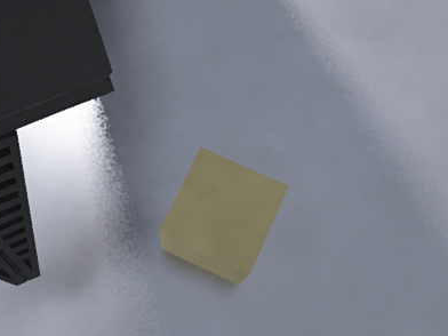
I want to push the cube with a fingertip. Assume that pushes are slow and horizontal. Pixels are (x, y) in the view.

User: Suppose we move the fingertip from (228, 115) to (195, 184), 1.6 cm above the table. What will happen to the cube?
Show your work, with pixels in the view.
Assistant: In the view, it goes mostly down.
The center of mass is at (220, 220).
The push's line passes left of the center of mass.
Pushing down, left of the center of mass, turns it counterclockwise.
Answer: It slides, and turns counterclockwise by about 20° (seen from above).
